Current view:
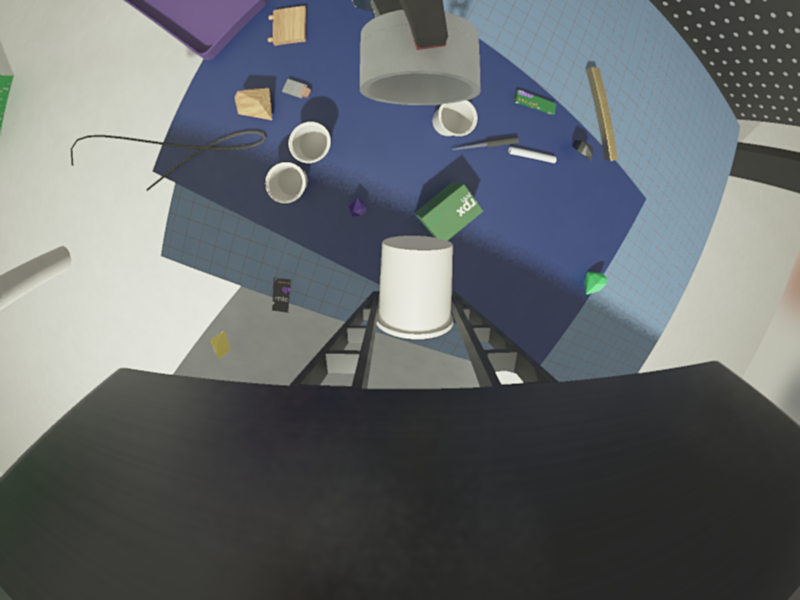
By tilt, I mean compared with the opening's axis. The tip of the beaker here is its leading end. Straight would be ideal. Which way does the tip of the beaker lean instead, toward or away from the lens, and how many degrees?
Toward the lens, 3.0°
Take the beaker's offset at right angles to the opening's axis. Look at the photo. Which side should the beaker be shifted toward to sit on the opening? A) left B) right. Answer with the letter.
B
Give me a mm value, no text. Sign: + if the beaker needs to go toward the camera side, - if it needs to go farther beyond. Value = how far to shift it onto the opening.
36.6
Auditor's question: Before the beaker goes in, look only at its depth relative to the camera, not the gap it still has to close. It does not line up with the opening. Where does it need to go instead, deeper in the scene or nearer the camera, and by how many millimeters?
Nearer the camera, 36.6 mm
